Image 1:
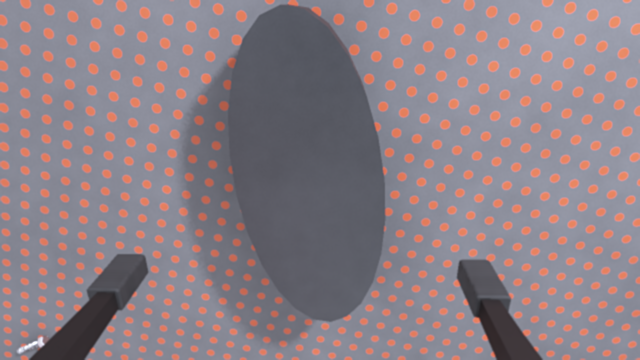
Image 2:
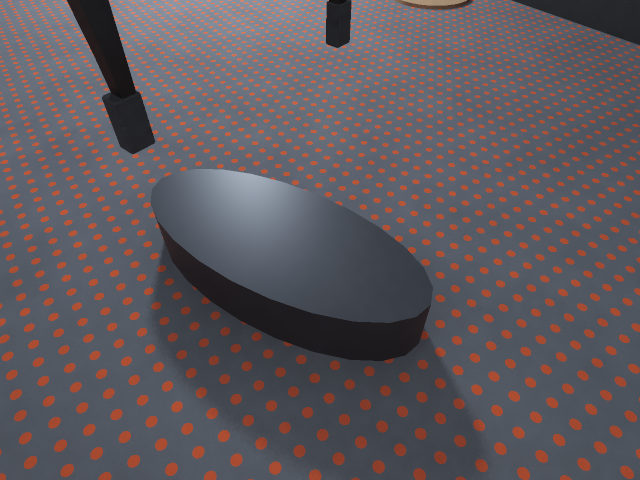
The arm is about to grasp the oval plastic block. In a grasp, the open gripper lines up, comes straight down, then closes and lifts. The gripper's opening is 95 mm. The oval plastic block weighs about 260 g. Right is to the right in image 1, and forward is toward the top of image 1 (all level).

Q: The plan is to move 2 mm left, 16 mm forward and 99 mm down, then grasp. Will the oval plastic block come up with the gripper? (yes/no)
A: yes

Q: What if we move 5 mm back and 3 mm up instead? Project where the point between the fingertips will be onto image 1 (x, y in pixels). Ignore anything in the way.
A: [300, 287]

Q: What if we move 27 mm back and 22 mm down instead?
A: [305, 292]

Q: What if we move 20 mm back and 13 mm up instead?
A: [298, 348]

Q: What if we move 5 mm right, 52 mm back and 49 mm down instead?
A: [322, 300]
